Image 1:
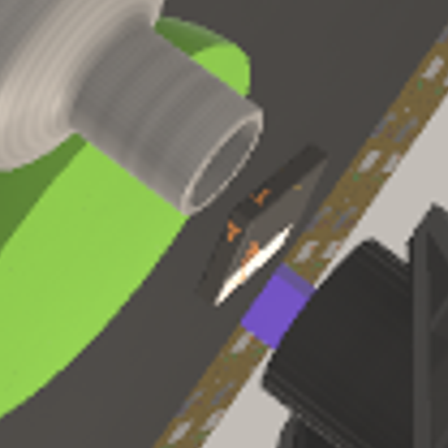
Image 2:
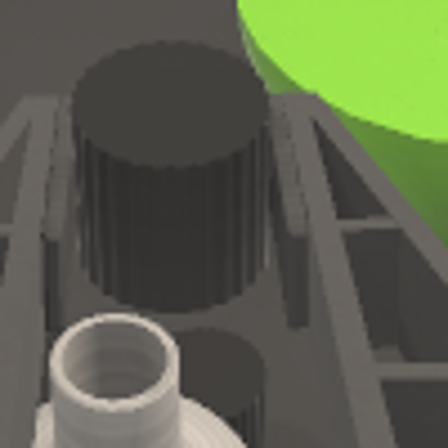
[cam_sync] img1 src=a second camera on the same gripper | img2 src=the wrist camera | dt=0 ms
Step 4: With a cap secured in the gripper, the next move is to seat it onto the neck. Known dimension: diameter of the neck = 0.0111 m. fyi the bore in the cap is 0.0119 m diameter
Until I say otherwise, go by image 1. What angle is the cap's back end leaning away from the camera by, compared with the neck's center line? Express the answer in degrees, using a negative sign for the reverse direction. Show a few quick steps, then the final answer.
If it were straight, the cap would be seen about 81° from end-on
It's seen about 80° from end-on
Its back end leans 81 - 80 = 1° toward the camera, so its leading end points away from the camera
So: -1
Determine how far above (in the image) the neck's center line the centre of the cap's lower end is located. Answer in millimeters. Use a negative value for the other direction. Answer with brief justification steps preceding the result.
Leading end at x=318, y=312, neck at x=224, y=163
Gap along the axis ≈ 14.0 mm
Pushed straight on, it lands at x=187, y=213
Its miss has a component of 62.1 px down in the image
Scale that way ≈ 11.82 px/mm
Offset = 62.1 / 11.82 = 5.3 mm
So: -5.3
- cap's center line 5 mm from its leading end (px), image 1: x=365, y=349
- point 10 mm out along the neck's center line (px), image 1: x=317, y=232
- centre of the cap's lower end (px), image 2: x=172, y=245
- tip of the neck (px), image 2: x=114, y=359
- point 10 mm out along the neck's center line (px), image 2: x=111, y=272
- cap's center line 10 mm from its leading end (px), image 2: x=171, y=149
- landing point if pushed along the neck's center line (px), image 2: x=174, y=369
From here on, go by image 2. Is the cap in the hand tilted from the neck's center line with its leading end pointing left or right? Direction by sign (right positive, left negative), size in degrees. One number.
0
